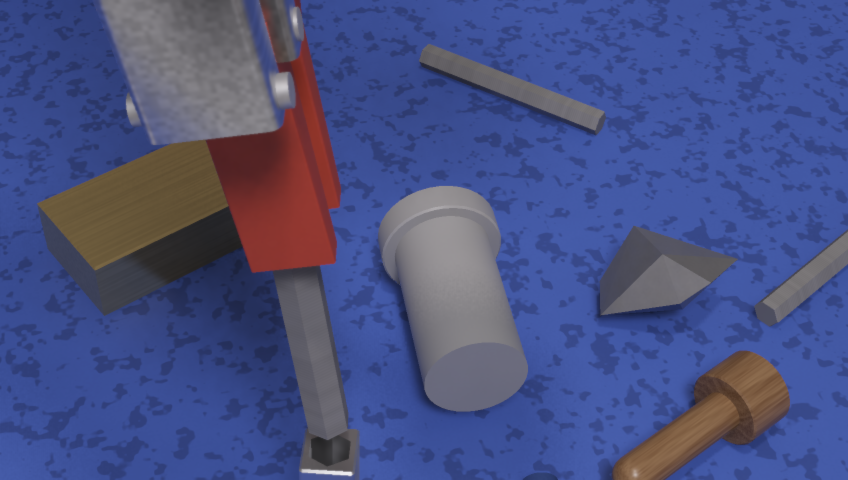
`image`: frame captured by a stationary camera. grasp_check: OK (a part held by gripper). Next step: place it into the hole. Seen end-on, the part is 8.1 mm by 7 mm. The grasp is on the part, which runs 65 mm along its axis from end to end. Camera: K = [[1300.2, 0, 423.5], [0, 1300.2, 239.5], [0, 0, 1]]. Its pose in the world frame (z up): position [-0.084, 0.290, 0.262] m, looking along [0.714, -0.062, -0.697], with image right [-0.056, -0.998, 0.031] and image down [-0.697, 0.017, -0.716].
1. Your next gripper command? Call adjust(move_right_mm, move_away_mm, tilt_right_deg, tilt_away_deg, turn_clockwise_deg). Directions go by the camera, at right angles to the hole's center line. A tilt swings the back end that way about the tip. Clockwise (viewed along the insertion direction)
adjust(0.1, 0.0, 7, 1, 3)

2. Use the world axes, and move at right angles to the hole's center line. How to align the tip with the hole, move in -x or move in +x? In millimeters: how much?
0 mm

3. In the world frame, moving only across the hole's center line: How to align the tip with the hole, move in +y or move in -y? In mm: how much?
0 mm

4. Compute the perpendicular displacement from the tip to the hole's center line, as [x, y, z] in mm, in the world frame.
[0.0, -0.1, 0.0]

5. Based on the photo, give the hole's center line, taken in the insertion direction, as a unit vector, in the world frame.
[-0.10, 0.01, -1.00]
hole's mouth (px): x=329, y=448
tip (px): x=329, y=423
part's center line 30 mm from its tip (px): x=304, y=304
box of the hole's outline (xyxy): [308, 432, 350, 465]
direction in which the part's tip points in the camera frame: [0.09, 0.76, 0.64]
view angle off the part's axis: 43°
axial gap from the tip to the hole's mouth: 7 mm
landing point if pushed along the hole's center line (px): x=329, y=448
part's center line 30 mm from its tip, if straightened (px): x=327, y=300
